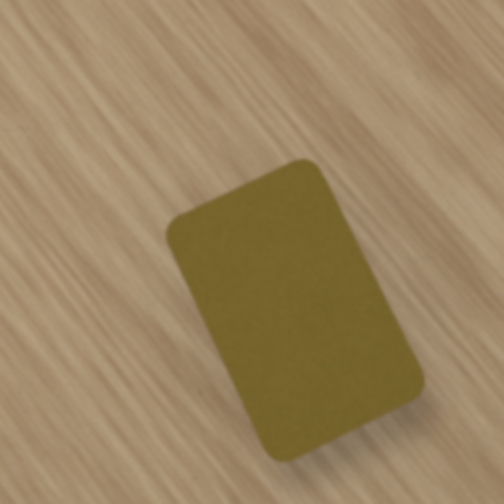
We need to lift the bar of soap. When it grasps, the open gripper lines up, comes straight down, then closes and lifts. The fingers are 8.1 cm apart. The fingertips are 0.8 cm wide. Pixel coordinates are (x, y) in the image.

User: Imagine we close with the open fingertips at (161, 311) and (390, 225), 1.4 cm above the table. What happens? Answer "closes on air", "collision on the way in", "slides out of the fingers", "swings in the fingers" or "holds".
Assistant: holds
